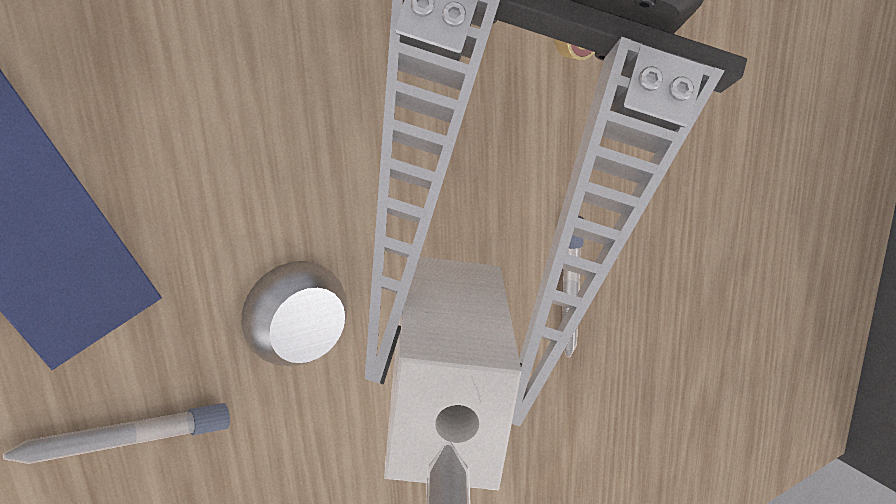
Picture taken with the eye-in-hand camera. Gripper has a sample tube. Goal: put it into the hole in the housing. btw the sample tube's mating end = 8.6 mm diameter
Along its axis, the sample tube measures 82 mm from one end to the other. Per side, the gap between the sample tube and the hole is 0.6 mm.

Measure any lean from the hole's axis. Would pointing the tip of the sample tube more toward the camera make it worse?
Yes
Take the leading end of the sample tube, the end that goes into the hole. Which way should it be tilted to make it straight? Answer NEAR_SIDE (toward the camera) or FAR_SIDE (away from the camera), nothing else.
FAR_SIDE
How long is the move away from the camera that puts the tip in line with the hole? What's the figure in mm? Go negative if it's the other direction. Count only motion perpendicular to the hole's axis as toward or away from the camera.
1
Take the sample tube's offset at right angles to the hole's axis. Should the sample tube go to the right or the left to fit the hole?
It should go to the right.
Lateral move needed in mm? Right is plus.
2 mm
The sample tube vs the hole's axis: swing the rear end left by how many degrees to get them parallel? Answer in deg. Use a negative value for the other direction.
-1
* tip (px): (448, 445)
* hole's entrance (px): (457, 424)
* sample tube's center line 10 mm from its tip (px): (448, 480)
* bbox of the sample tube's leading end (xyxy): [442, 441, 453, 449]
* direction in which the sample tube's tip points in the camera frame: [0.00, -0.49, 0.87]
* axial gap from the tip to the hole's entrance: 10 mm
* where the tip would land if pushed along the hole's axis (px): (447, 418)
